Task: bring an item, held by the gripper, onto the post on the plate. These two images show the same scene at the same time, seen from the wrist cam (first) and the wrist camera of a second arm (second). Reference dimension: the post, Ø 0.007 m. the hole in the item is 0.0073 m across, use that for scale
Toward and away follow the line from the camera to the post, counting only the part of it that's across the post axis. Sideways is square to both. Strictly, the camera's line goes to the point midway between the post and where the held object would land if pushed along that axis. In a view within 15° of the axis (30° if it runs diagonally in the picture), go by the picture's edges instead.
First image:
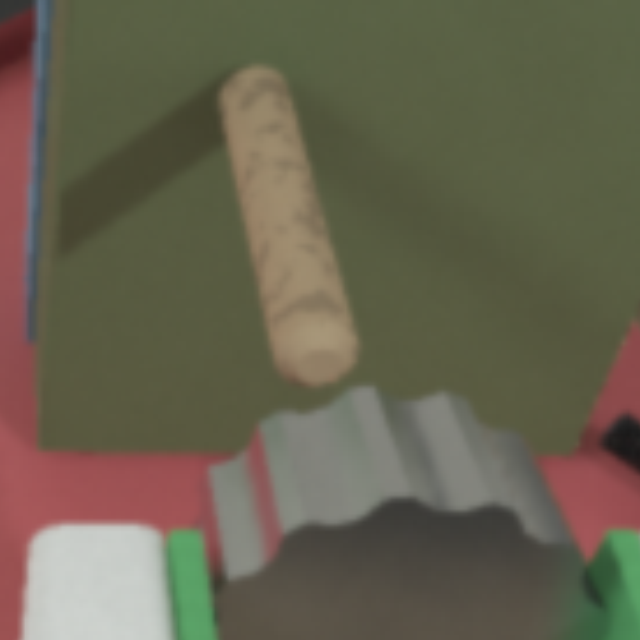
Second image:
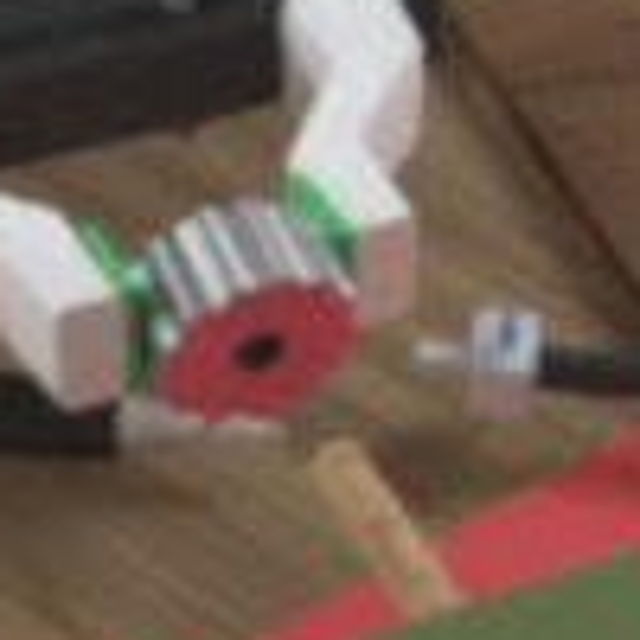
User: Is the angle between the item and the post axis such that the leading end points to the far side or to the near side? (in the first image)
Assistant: Far side
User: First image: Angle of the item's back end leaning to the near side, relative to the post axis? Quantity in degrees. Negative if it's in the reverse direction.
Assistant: +10
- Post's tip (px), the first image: (319, 366)
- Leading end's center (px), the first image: (361, 542)
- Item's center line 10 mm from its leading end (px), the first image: (386, 629)
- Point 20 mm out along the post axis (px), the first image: (362, 540)
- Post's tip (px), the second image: (329, 455)
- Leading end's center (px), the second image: (260, 352)
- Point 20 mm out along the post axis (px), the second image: (260, 353)
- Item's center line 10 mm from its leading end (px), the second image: (231, 293)
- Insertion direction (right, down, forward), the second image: [0.47, 0.66, -0.58]
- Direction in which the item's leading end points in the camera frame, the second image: [0.42, 0.78, -0.46]
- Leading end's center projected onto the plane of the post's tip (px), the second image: (330, 455)
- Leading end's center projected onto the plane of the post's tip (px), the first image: (318, 366)
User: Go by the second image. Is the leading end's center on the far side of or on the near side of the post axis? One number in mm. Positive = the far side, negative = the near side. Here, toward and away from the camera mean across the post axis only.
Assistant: 0
